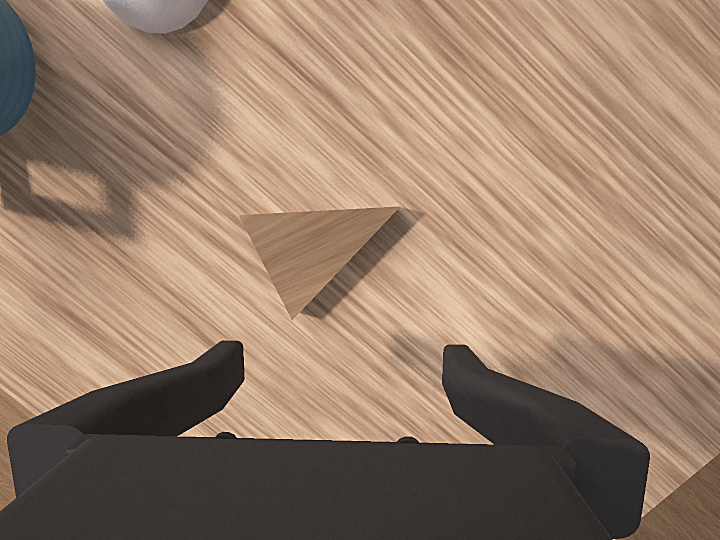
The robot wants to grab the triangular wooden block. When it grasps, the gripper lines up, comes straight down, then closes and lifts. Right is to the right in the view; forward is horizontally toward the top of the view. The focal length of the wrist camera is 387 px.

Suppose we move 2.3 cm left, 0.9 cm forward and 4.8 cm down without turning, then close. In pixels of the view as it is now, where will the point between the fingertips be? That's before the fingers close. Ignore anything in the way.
[301, 303]

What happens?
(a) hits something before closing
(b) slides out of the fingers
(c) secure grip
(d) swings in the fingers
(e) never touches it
e
